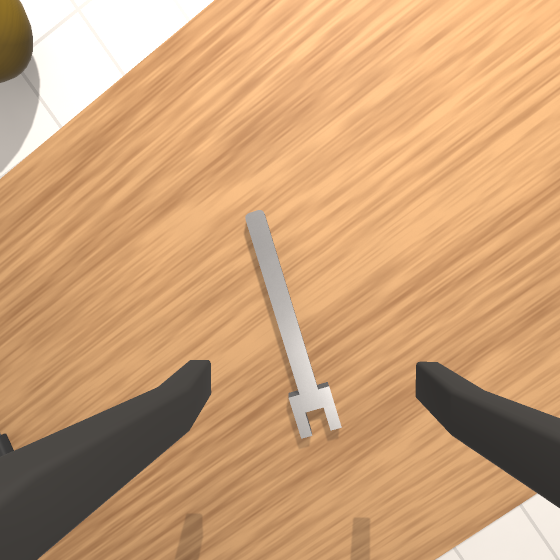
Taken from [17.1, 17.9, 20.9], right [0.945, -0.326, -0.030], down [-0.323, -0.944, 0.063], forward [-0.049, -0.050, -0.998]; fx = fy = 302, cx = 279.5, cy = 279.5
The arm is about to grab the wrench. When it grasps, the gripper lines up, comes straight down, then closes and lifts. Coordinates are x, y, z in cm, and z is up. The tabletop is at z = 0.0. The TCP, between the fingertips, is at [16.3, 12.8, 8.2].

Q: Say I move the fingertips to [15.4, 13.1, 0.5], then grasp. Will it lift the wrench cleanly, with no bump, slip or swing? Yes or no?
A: Yes

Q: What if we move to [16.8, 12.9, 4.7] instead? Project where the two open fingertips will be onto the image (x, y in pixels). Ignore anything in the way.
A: [233, 347] and [395, 348]

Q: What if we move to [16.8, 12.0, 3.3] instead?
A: [243, 355] and [391, 357]

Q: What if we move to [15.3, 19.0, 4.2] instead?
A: [174, 252] and [332, 252]

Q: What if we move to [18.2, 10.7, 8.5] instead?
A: [267, 412] and [477, 415]

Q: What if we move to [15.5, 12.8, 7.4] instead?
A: [197, 375] and [390, 377]

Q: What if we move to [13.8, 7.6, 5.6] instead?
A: [211, 463] and [378, 466]

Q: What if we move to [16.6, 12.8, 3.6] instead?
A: [234, 346] and [386, 347]
